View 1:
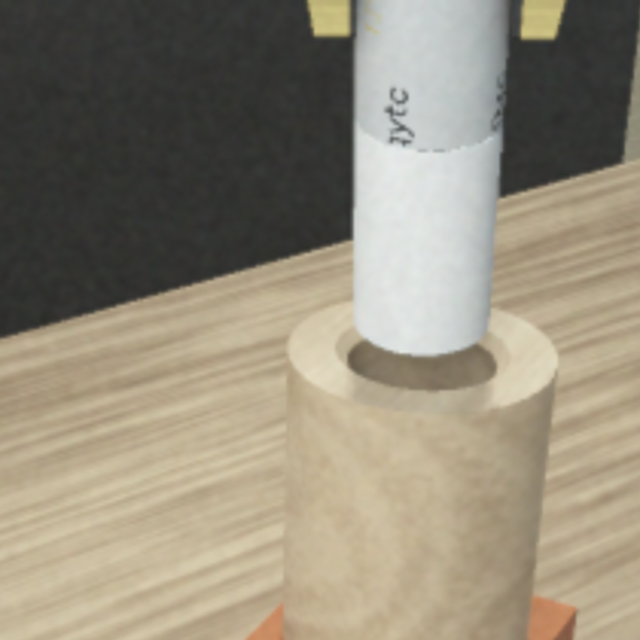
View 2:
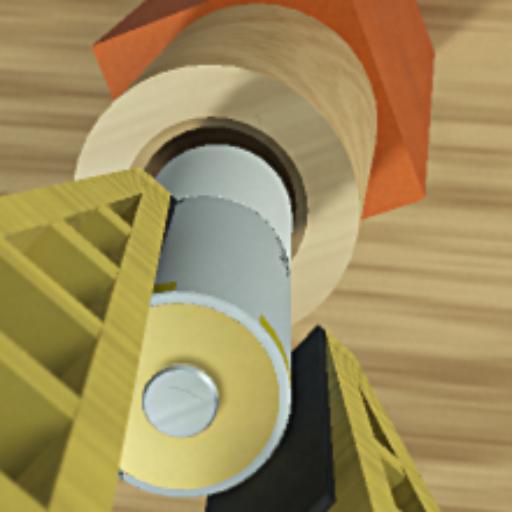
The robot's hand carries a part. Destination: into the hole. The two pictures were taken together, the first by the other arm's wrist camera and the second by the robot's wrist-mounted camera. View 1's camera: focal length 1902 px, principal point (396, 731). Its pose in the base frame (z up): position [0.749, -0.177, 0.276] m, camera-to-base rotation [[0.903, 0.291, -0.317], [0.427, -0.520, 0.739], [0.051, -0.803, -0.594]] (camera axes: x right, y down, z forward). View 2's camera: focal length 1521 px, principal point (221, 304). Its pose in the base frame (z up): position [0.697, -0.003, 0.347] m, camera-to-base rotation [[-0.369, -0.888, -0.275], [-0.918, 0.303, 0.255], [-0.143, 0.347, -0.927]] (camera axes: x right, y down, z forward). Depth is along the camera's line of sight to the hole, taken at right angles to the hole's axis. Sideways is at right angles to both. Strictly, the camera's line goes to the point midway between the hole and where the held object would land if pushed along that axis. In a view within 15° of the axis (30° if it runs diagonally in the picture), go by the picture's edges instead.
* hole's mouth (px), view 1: (423, 351)
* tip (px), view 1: (421, 320)
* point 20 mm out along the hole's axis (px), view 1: (432, 209)
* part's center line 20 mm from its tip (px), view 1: (426, 182)
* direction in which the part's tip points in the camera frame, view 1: [-0.02, 0.73, 0.68]
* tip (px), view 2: (217, 217)
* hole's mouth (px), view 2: (214, 208)
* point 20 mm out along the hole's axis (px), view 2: (188, 258)
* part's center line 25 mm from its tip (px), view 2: (206, 270)
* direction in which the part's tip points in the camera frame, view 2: [0.05, -0.29, 0.96]
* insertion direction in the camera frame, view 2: [0.14, -0.35, 0.93]
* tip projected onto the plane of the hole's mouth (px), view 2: (223, 205)
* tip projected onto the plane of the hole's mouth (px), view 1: (419, 354)
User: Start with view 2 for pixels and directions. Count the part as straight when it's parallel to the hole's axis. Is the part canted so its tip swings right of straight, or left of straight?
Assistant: Left
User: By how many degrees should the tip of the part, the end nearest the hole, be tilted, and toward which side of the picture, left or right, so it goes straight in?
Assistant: 3.4° to the right
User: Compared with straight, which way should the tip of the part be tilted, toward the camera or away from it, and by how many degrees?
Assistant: Toward the camera, 5.9°
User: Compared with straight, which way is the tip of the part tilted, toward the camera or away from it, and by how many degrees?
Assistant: Away from the camera, 5.9°
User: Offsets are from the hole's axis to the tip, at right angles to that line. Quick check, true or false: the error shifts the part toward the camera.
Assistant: True
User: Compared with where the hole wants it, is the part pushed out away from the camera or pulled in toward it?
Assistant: Pulled in
